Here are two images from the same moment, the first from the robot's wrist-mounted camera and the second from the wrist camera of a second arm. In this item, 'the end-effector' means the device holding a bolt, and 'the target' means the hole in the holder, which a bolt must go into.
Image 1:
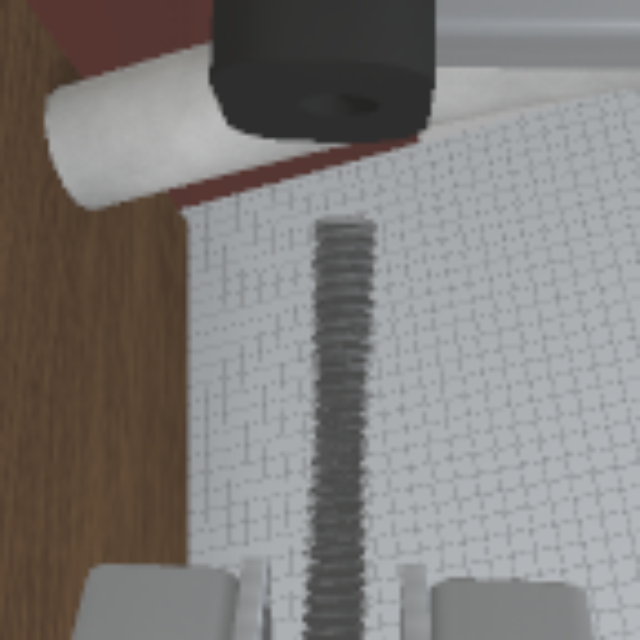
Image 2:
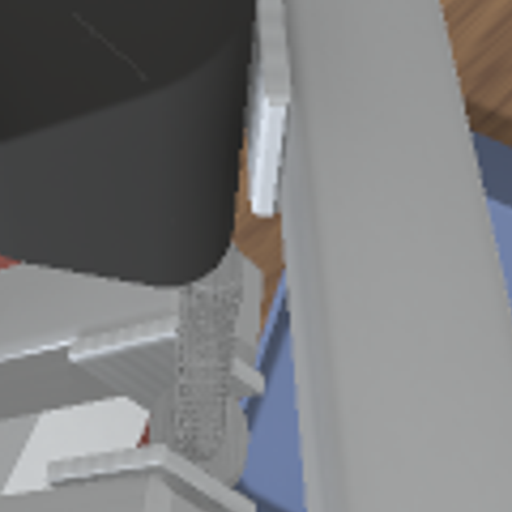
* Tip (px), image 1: (345, 221)
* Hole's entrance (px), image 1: (338, 105)
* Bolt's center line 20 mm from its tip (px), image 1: (339, 449)
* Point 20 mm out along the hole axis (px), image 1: (331, 350)
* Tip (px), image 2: (212, 260)
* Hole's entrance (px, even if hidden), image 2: (97, 193)
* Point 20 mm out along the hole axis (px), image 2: (100, 295)
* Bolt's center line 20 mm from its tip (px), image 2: (205, 354)
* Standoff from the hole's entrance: 7.7 mm
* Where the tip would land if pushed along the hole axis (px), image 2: (216, 219)
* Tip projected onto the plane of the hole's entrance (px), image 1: (347, 138)
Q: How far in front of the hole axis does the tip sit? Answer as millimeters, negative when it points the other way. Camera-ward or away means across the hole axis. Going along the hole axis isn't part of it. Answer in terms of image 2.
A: 1.7
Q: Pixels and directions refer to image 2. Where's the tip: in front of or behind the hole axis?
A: In front
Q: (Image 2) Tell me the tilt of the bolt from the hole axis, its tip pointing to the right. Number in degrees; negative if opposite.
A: 0
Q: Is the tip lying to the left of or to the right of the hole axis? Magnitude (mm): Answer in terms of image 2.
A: 10.9 mm right
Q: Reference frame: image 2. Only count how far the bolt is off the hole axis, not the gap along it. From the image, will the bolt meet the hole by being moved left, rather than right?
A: Yes
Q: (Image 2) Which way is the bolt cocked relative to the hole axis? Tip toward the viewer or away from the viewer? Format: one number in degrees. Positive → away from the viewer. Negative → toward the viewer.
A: 0
